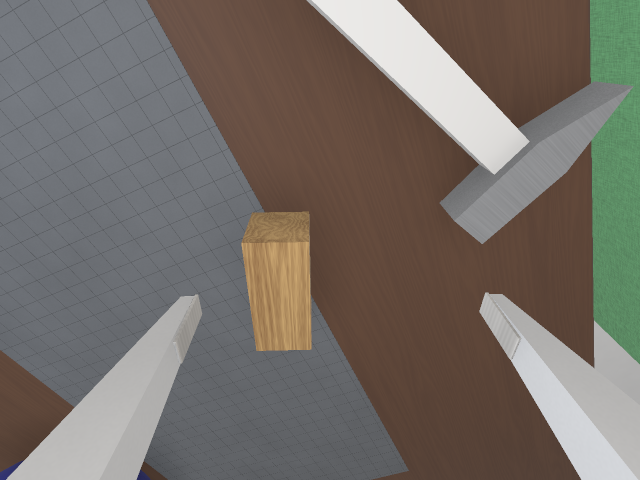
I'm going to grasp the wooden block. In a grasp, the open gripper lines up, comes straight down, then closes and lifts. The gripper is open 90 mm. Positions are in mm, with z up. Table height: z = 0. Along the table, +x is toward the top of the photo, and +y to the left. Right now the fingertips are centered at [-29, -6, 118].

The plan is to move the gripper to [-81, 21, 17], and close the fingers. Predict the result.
It's held firmly, and lifts cleanly.

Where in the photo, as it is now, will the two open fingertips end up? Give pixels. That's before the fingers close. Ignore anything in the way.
[217, 264] and [354, 263]
